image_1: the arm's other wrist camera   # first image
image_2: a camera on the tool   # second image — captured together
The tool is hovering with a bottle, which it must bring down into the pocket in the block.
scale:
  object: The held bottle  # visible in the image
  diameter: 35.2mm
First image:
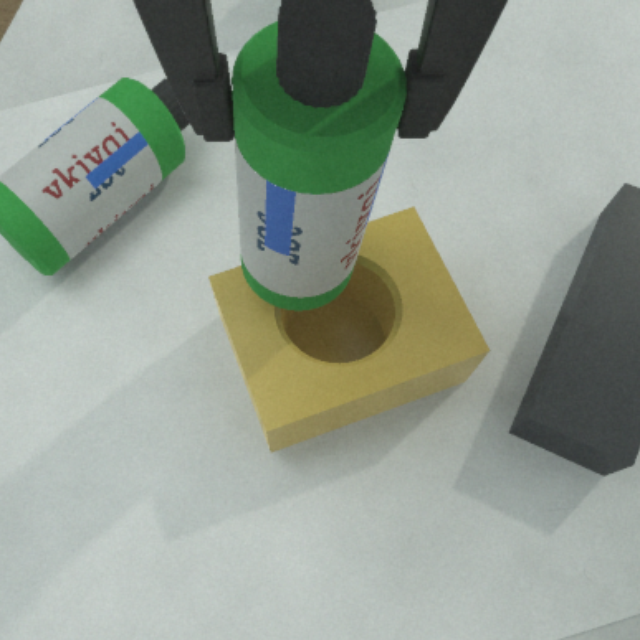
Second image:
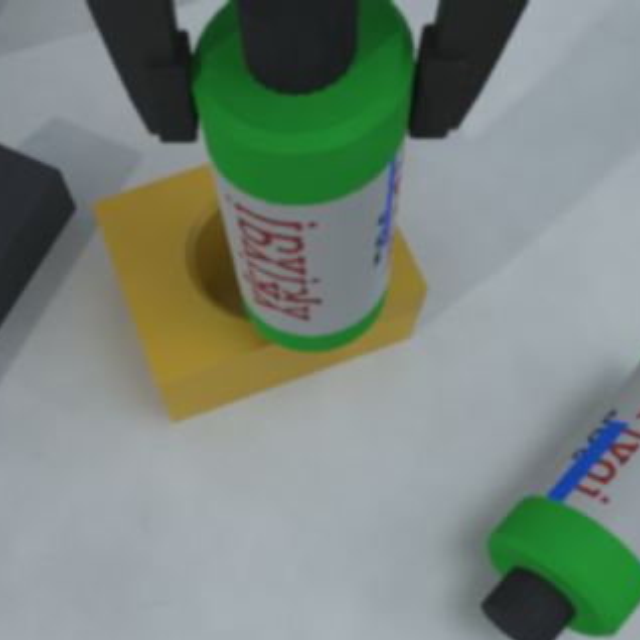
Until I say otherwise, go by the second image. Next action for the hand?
Swing the bottle's top 4° right, pivoting on its lower end. Shift the bottle 13.2 mm left and 13.6 mm farther from the camera. Then push it straight in.

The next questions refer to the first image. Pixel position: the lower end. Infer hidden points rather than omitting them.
(296, 263)

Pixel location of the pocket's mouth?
(338, 307)

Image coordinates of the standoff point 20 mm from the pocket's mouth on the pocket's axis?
(342, 274)

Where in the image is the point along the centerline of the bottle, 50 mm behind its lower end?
(310, 150)

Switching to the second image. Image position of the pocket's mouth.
(262, 250)

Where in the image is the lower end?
(314, 290)

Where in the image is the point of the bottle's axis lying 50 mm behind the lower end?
(306, 147)

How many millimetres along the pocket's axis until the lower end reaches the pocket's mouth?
3.7 mm

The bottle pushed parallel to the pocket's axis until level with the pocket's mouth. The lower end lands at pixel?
(314, 298)

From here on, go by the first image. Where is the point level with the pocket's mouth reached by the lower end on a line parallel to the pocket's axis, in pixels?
(296, 269)
